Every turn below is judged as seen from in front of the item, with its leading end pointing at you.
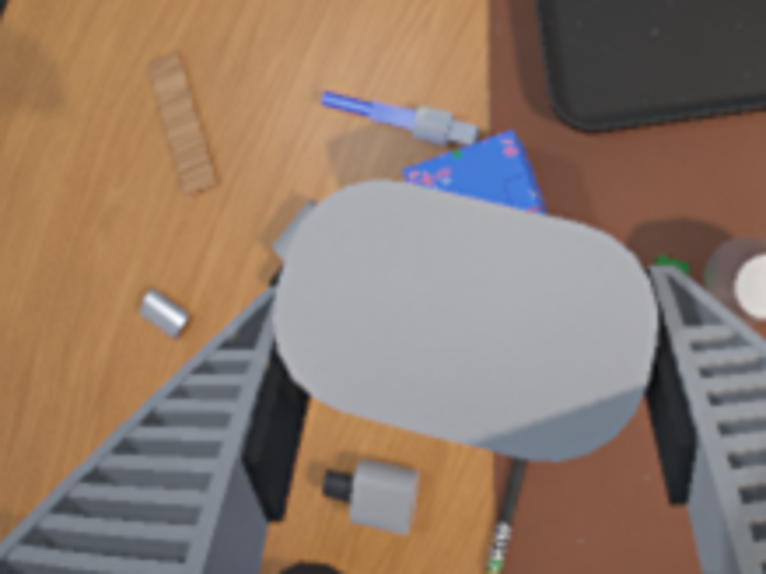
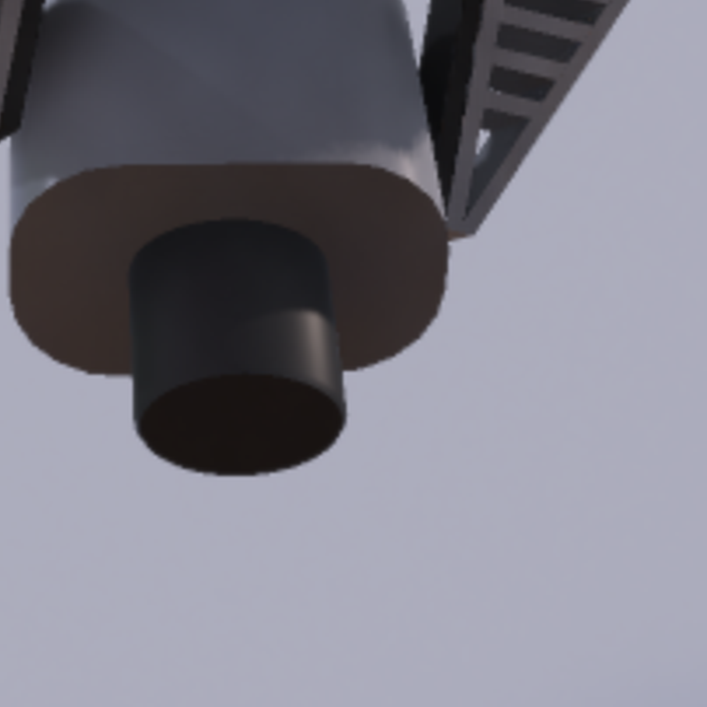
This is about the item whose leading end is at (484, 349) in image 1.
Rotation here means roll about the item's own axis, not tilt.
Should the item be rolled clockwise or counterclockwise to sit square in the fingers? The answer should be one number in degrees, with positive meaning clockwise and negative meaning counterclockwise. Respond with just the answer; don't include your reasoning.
17
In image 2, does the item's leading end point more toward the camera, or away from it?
Toward
